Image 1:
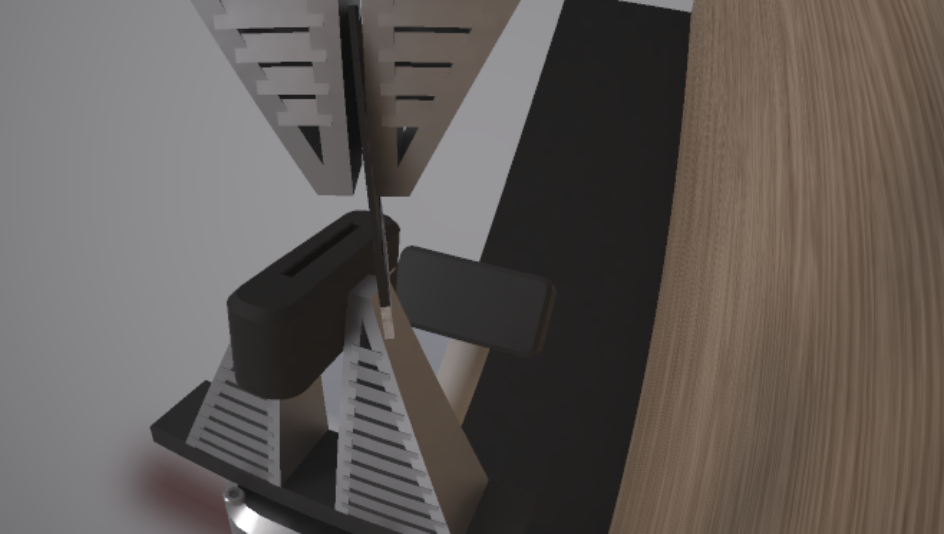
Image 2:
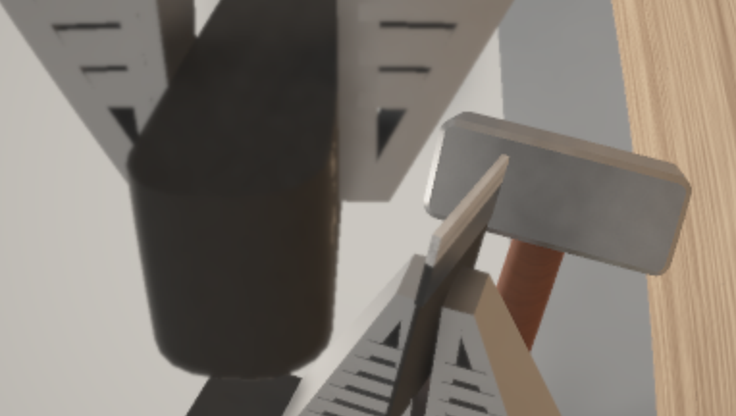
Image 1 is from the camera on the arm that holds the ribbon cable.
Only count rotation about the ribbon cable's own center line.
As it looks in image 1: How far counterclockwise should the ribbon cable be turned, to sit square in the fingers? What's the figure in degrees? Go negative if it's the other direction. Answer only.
-7
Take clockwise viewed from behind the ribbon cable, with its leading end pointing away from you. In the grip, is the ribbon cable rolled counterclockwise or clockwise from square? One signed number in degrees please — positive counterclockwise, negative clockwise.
7
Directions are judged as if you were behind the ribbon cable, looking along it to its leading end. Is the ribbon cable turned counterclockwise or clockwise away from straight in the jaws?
Counterclockwise
